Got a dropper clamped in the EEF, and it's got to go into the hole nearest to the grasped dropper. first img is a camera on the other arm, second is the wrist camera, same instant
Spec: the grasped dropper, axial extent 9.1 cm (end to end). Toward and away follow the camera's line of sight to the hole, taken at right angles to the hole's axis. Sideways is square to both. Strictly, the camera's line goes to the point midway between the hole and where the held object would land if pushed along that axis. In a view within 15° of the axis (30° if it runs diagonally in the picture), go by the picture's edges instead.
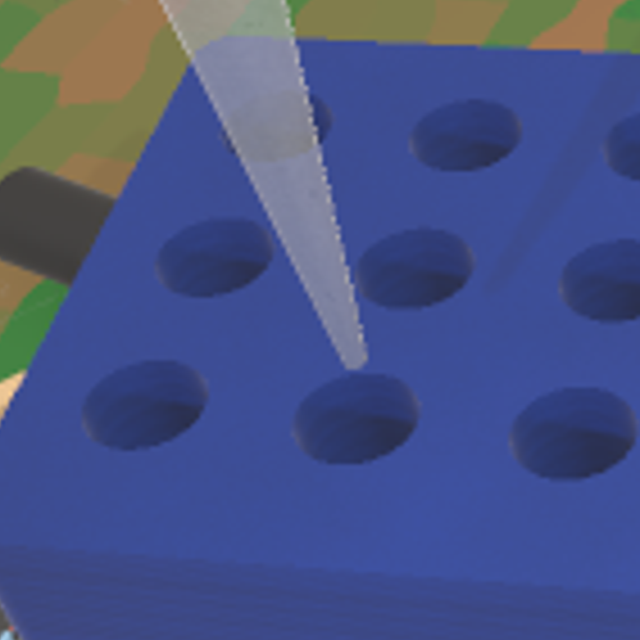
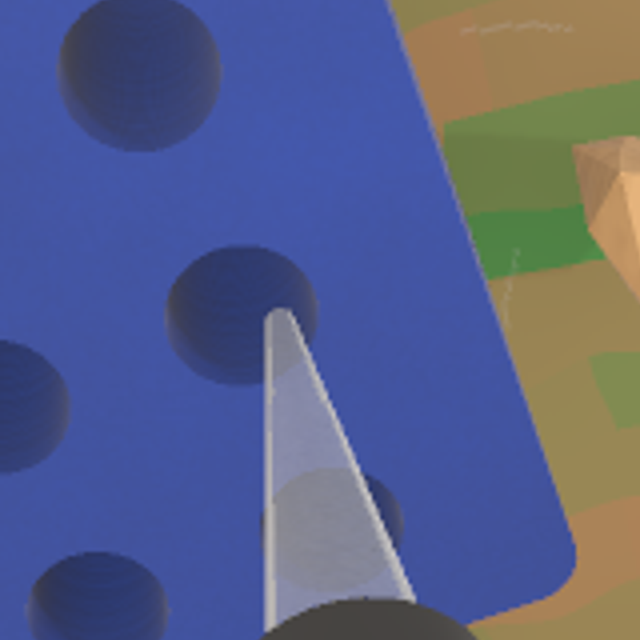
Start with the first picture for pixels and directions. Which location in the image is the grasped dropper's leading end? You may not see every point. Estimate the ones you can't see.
(356, 361)
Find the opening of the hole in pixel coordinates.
(356, 418)
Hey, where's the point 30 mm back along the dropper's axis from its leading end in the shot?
(265, 111)
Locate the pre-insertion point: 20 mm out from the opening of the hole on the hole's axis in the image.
(306, 271)
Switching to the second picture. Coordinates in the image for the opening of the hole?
(241, 317)
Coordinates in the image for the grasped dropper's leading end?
(280, 321)
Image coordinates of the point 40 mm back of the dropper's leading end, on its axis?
(336, 595)
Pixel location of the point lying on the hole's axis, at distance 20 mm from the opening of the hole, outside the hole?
(253, 429)
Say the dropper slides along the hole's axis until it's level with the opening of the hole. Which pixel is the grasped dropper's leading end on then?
(270, 255)
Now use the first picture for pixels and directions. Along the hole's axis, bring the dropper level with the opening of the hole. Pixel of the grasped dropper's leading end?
(385, 451)
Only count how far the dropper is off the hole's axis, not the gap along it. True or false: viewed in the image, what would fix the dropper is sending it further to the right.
False
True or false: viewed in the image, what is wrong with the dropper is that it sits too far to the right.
True
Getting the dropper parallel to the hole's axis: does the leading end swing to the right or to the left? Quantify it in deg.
Left, 1°
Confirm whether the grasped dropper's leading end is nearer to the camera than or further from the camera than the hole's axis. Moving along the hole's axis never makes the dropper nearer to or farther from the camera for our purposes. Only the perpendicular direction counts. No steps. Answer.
Nearer
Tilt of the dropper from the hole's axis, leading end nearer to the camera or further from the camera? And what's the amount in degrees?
Further, 1°
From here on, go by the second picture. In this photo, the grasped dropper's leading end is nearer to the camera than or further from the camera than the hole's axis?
Nearer
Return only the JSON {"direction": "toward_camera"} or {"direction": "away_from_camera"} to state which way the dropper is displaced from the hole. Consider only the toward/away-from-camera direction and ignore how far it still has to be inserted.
{"direction": "toward_camera"}
